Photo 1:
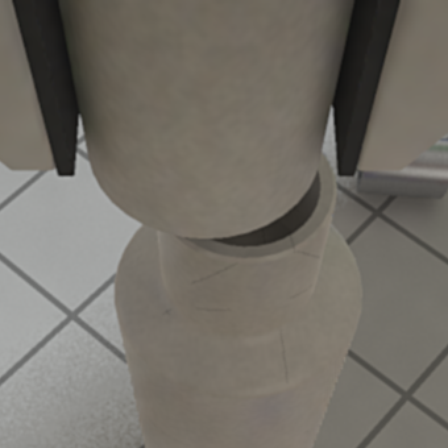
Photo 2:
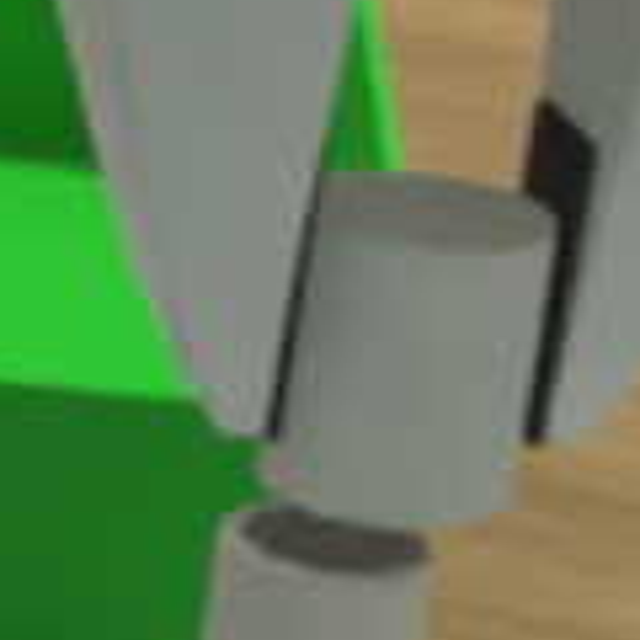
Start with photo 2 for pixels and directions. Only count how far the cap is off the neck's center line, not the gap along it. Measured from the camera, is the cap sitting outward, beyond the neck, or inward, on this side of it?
Outward
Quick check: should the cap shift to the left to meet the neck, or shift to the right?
It should shift to the left.
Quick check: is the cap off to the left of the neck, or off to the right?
It's off to the right.
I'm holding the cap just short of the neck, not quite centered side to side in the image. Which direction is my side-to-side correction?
Leftward.
